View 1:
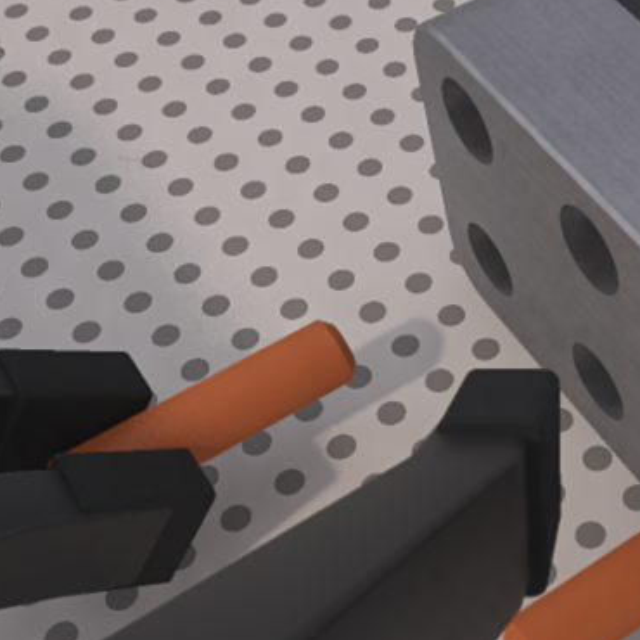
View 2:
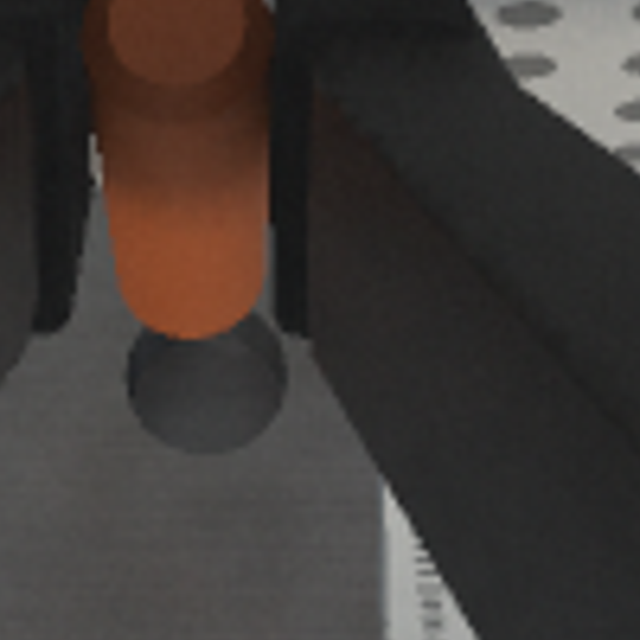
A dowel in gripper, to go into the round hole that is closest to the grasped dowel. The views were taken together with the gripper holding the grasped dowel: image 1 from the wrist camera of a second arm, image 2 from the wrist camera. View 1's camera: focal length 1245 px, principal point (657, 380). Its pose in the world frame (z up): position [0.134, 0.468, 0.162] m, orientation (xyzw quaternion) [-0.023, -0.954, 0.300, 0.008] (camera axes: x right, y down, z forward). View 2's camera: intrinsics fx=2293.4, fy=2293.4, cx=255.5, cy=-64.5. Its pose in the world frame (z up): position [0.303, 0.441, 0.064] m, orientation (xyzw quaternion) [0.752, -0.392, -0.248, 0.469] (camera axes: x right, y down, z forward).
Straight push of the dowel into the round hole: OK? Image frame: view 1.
Yes. It's lined up and straight, so slide it straight in.
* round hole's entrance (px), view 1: (490, 259)
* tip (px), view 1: (343, 345)
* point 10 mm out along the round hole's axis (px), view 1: (433, 290)
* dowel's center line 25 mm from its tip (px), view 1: (184, 431)
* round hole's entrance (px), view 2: (206, 374)
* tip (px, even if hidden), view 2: (191, 272)
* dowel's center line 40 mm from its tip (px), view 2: (178, 46)
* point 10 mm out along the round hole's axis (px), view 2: (205, 339)
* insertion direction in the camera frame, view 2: [-0.01, 0.44, 0.90]
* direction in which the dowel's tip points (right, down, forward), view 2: [-0.01, 0.43, 0.90]
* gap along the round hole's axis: 25.8 mm
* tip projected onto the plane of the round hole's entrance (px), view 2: (196, 371)
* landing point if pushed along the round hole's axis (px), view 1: (493, 264)
